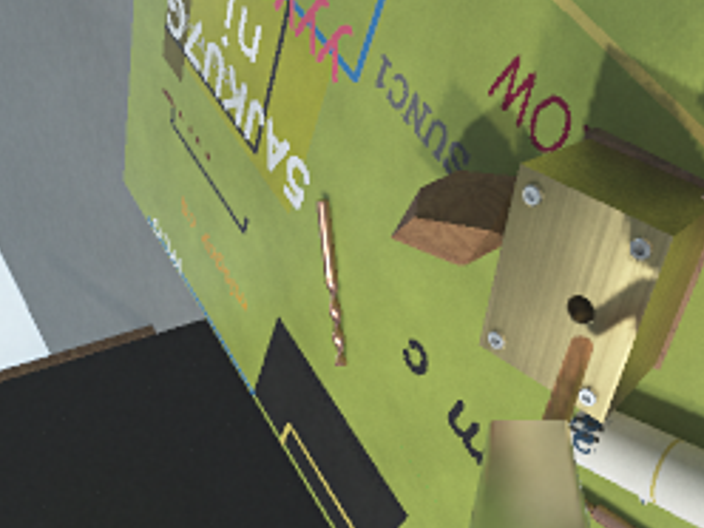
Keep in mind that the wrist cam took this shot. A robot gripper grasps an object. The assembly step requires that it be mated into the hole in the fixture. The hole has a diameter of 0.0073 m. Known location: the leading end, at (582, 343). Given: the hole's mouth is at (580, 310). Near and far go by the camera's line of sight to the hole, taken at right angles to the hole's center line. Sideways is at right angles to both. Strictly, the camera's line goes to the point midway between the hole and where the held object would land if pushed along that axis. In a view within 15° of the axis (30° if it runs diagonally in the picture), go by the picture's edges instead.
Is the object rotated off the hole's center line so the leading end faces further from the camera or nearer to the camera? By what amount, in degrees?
Further, 3 deg
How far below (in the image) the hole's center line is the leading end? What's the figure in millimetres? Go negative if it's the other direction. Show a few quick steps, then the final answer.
Leading end at (582, 343), hole at (580, 310)
Gap along the axis ≈ 5.2 mm
Pushed straight in, it lands at (592, 334)
Its miss has a component of 26.5 px toward the bottom of the picture
Scale that way ≈ 4.27 px/mm
Offset = 26.5 / 4.27 = 6.2 mm
Answer: +6.2
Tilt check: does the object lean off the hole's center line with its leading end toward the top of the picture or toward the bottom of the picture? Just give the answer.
Up
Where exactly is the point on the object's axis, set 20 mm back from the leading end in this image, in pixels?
(561, 404)
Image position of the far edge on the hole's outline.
(571, 317)
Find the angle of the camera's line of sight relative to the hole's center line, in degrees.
38 deg
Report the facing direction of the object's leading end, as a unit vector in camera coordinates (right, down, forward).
[0.28, -0.52, 0.80]
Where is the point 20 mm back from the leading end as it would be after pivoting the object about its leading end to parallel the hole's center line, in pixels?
(535, 384)
